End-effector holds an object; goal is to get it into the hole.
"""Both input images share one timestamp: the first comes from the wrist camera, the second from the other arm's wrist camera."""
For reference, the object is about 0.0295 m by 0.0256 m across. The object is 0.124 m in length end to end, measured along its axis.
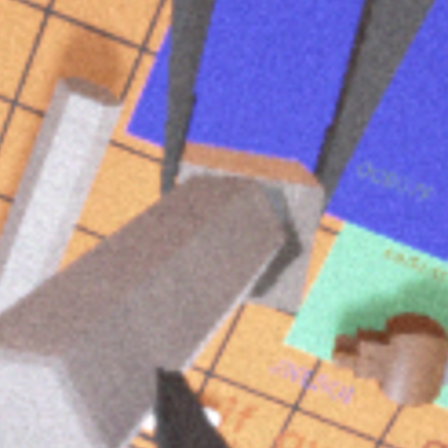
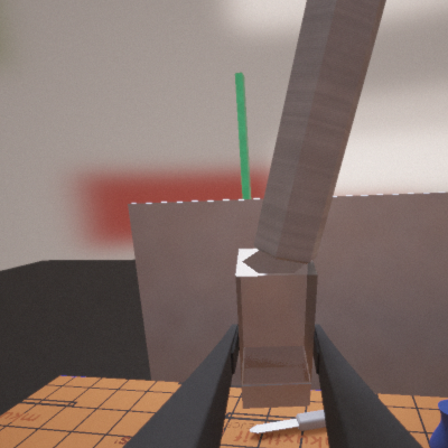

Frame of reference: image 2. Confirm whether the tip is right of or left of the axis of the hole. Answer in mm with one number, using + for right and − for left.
4.4
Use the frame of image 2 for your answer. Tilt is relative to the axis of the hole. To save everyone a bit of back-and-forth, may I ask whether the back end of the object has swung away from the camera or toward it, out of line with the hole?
Away
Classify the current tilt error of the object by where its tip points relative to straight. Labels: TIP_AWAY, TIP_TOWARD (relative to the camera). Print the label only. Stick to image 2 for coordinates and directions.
TIP_TOWARD
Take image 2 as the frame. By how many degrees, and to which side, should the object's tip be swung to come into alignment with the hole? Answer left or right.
12.7 degrees, right
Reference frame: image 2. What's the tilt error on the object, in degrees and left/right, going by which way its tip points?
12.7° left
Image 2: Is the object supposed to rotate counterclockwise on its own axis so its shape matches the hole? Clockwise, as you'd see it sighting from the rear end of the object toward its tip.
No
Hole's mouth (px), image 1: [240, 238]
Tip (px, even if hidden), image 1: [224, 229]
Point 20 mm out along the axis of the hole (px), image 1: [242, 252]
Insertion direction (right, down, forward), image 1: [0.13, -0.14, 0.98]
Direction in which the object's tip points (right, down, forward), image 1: [0.38, -0.22, 0.90]
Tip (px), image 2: [285, 253]
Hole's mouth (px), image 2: [275, 260]
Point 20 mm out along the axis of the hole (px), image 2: [275, 218]
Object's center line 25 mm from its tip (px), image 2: [298, 197]
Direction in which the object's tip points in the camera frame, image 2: [-0.23, 0.93, 0.28]
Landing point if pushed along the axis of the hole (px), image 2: [285, 262]
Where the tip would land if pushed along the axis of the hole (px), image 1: [223, 226]
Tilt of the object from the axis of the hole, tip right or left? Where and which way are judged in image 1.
Right
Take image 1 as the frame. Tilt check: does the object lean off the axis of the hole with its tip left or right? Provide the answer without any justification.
Right
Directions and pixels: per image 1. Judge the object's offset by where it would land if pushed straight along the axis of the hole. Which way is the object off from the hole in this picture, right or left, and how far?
Left, 3.9 mm
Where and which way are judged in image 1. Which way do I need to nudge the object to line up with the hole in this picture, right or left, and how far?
Right, 3.9 mm
